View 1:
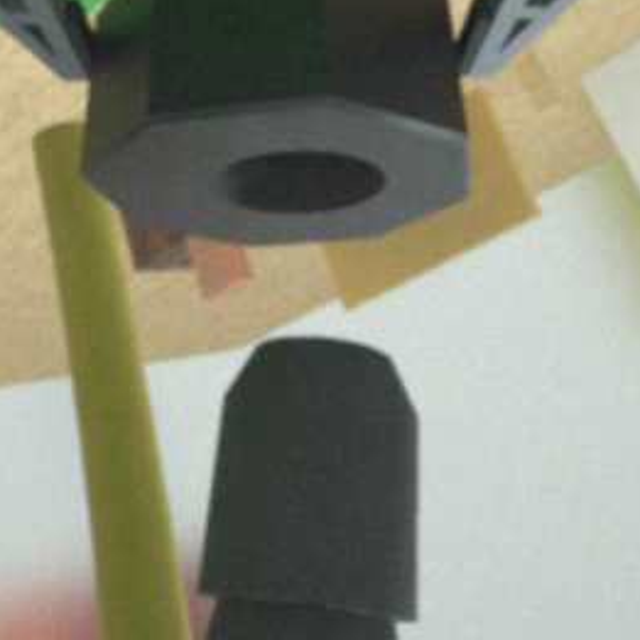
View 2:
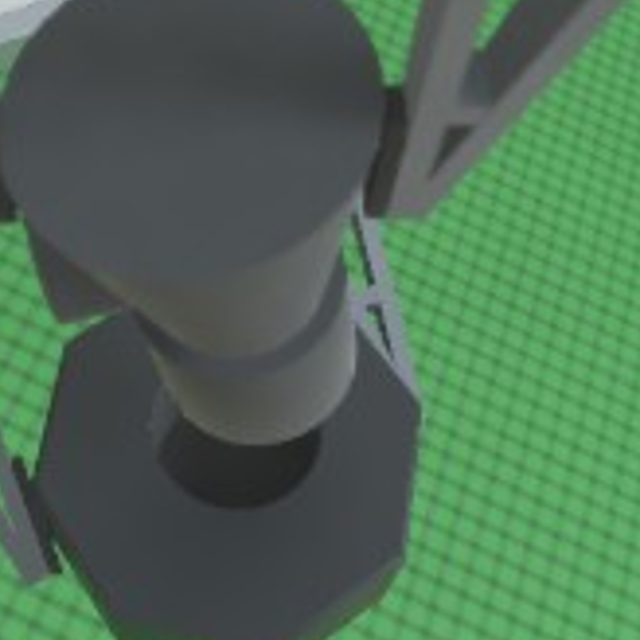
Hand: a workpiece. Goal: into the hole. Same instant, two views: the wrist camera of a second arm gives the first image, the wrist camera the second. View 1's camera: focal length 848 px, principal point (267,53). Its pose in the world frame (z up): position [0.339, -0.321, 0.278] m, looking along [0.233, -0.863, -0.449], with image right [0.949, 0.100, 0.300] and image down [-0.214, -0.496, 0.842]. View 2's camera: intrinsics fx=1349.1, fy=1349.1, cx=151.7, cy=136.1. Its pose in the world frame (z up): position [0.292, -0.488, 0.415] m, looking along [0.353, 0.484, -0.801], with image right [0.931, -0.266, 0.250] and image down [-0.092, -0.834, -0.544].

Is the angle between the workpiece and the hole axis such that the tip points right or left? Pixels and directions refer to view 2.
Right

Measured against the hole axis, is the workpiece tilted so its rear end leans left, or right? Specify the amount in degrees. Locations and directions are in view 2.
Left, 9°

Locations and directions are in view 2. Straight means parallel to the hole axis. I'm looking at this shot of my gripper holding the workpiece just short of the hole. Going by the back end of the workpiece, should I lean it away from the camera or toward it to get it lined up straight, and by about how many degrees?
Toward the camera, 2°

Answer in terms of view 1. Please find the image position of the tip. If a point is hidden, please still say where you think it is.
(323,358)

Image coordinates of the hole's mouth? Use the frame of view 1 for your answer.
(298,184)

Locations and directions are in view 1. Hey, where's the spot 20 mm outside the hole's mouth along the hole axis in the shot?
(303,330)

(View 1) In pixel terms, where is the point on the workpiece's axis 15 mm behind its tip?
(314,486)

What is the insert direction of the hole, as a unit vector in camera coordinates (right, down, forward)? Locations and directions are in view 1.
[-0.01, -0.87, 0.50]

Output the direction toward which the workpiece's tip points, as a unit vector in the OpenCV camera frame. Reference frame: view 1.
[0.11, -0.81, 0.58]

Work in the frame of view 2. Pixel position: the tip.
(263,369)

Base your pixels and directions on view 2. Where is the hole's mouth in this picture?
(236,423)

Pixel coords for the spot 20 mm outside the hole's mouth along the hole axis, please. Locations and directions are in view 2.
(240,376)

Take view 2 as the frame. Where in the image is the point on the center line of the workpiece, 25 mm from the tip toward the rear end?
(238,284)

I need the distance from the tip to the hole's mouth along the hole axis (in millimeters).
23.1 mm

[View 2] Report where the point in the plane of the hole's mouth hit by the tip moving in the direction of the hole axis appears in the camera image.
(256,425)

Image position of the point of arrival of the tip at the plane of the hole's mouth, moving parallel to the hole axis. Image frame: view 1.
(316,188)
